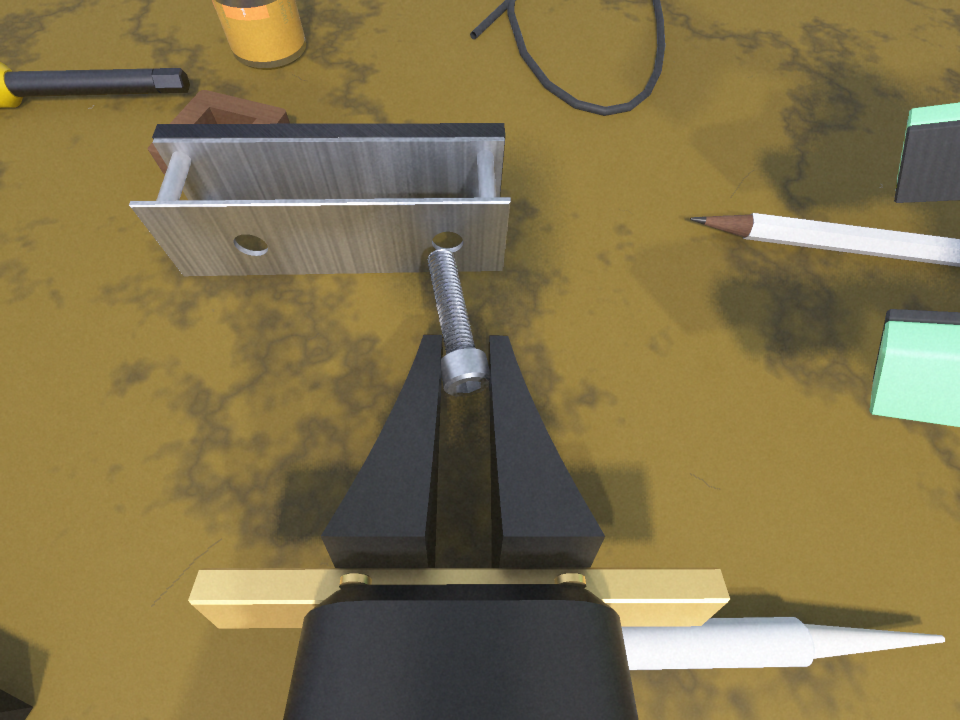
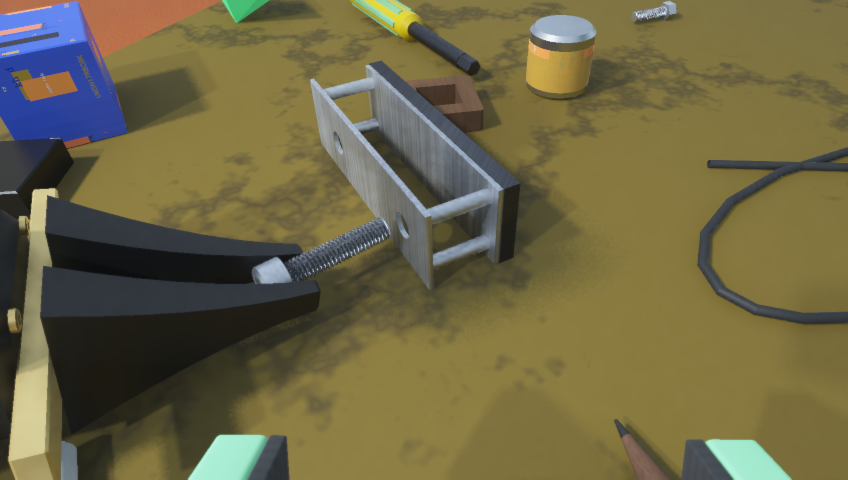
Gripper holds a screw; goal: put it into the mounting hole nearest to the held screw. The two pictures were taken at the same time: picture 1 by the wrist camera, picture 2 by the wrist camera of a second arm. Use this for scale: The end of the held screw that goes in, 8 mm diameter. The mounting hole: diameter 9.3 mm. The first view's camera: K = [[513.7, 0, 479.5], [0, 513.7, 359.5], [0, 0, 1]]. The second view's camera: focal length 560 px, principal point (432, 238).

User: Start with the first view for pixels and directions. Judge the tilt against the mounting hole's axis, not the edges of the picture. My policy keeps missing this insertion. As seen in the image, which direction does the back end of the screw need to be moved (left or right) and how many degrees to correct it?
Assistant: Left, 9 degrees

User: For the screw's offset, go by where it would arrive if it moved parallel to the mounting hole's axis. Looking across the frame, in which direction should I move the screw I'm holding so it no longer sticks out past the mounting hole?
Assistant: To the right.

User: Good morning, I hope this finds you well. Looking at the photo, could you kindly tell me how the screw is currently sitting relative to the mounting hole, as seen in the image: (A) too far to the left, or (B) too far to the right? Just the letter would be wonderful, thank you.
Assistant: A

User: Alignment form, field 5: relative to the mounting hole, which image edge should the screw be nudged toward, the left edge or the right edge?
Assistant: Right edge
